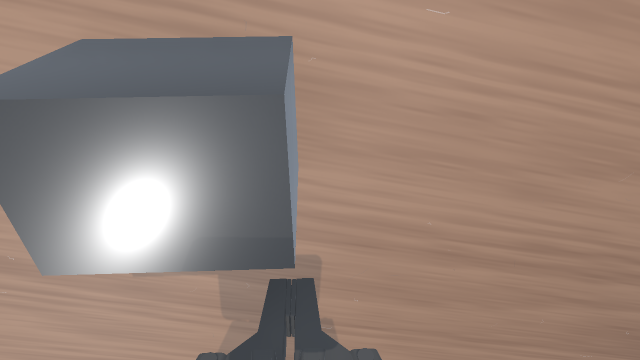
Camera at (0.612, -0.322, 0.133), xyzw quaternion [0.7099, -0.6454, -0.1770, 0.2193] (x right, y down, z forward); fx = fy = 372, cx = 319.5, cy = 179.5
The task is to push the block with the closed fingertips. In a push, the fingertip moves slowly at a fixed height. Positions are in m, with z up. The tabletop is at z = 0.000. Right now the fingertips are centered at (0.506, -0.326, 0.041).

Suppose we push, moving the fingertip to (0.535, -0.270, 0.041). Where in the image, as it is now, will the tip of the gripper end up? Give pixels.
(116, 217)

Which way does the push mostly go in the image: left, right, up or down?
left

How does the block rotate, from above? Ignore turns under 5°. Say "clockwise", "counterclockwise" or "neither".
clockwise
